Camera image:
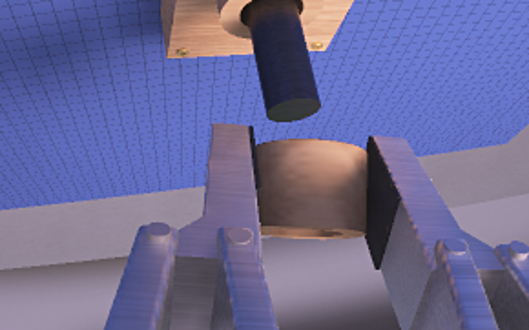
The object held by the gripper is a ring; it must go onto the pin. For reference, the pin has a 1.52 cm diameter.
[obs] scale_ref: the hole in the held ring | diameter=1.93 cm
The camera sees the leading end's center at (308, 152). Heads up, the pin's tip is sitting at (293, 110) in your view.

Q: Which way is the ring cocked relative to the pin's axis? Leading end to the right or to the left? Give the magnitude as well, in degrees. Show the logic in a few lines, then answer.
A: Leading end at (308, 152)
20 mm back along its center line: (306, 228)
If it were straight, that would be at (323, 225)
The difference has a component of 18.0 px to the left
At about 3.9 px/mm, that's 18.0 / 3.9 = 4.6 mm
Its rear end leans asin(4.6 / 20) = 13° that way, so its leading end points to the right
Answer: 13° right
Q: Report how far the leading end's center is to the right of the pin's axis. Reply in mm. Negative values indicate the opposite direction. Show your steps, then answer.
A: Leading end at (308, 152), pin at (293, 110)
Gap along the axis ≈ 12.7 mm
Pushed straight on, it lands at (299, 109)
Its miss has a component of 5.7 px to the right
Scale that way ≈ 3.68 px/mm
Offset = 5.7 / 3.68 = 1.5 mm
Answer: 1.5
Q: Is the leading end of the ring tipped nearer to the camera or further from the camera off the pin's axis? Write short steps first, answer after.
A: If it were straight, the ring would be seen about 71° from end-on
It's seen about 77° from end-on
Its rear end leans 77 - 71 = 6° further from the camera, so its leading end points nearer to the camera
Answer: Nearer
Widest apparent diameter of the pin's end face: 56 px
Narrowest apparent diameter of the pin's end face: 22 px
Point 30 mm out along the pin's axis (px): (315, 216)
